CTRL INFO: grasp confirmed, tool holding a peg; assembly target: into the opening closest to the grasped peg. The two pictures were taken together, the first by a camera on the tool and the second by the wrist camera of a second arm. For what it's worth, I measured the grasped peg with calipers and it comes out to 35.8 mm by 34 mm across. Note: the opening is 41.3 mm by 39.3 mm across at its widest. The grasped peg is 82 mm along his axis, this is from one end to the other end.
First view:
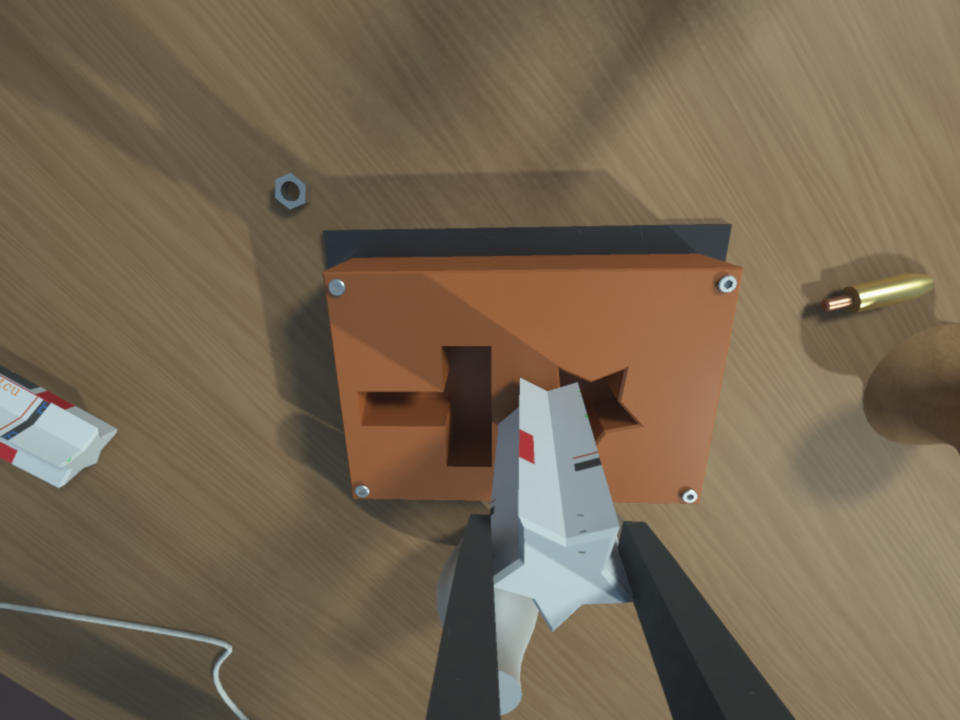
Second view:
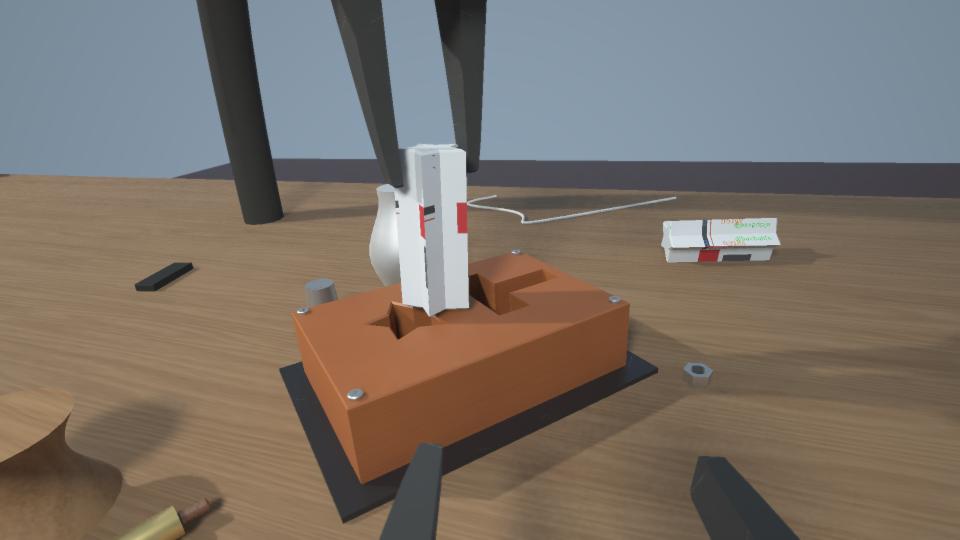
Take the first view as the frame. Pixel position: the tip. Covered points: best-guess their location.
(544,413)

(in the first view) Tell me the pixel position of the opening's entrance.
(588,410)

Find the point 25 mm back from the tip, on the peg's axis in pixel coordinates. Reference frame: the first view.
(547,446)

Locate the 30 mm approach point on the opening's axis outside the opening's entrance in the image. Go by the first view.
(605,450)

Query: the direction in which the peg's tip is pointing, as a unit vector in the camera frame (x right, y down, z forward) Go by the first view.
[0.10, -0.35, 0.93]

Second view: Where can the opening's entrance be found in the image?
(408,317)

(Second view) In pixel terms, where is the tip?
(438,303)

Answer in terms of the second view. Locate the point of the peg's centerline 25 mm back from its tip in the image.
(436,259)

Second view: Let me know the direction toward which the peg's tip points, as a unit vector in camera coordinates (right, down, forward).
[0.01, 0.93, 0.36]

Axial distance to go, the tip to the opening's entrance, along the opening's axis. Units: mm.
2 mm

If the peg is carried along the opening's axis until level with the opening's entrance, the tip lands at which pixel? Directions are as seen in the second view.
(438,307)

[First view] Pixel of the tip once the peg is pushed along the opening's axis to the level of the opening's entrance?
(543,410)

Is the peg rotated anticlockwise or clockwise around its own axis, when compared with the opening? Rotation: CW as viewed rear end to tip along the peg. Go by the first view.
Clockwise

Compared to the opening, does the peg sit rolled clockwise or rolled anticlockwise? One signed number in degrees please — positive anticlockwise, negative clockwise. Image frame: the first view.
-4

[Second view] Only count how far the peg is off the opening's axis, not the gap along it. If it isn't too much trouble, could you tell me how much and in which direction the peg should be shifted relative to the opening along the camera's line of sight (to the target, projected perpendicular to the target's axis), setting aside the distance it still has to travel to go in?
7 mm toward the camera
